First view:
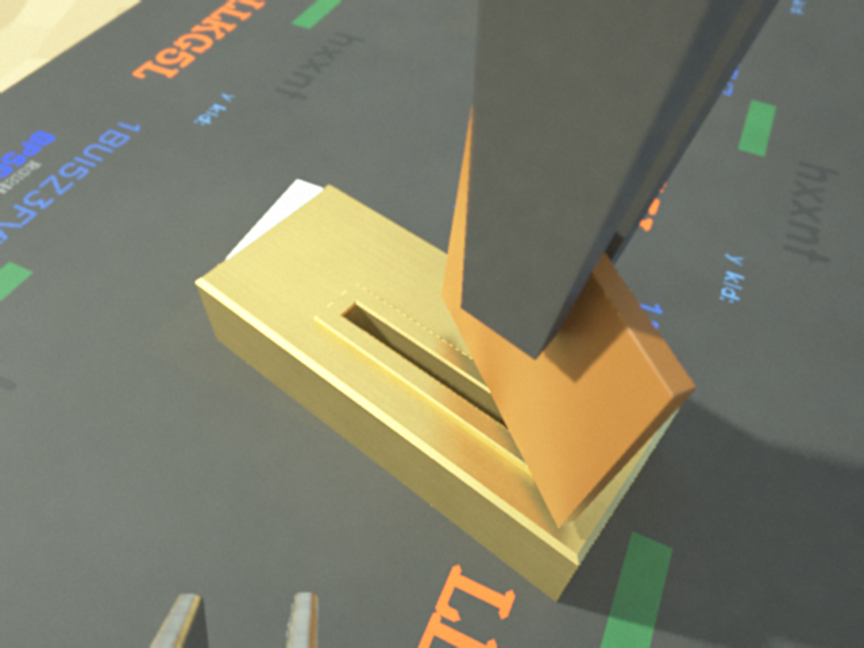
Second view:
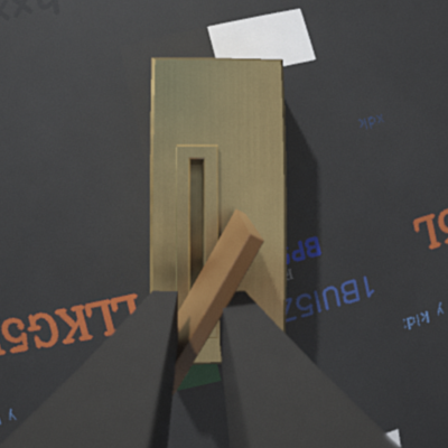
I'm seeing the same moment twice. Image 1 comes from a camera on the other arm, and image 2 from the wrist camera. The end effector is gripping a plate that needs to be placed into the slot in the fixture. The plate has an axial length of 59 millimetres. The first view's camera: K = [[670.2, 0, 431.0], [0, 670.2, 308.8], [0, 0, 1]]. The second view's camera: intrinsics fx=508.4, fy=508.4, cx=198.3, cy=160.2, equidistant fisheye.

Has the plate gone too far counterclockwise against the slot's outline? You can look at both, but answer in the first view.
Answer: No
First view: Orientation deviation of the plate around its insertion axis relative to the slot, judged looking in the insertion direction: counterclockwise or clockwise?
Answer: clockwise
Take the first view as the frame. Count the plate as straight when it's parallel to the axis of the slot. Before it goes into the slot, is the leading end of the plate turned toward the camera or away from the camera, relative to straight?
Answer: away
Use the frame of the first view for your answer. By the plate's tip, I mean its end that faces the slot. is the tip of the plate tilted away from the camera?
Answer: yes
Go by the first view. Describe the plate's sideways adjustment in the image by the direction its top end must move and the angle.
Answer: Left, 4°
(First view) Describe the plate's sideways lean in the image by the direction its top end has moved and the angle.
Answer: Right, 4°
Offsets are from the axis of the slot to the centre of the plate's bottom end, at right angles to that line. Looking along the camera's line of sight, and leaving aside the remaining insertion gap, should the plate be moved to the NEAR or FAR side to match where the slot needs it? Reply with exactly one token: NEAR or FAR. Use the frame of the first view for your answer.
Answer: FAR
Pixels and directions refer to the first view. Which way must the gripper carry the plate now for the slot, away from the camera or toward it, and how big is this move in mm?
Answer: Away from the camera, 6.2 mm.
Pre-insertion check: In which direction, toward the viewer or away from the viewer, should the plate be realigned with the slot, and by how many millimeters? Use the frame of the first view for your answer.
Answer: Away from the viewer, 6.2 mm
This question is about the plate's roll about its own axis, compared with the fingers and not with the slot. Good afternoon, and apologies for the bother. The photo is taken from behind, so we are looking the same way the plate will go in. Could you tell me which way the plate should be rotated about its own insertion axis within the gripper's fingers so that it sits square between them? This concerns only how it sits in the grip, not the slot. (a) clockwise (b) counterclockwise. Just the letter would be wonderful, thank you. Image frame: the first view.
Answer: b
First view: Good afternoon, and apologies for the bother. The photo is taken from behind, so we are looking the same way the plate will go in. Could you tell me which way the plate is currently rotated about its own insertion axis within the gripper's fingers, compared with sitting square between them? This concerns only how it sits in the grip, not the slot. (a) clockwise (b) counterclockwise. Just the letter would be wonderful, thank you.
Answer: a
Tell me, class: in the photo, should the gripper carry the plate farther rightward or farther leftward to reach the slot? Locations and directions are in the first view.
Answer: It should carry it farther leftward.
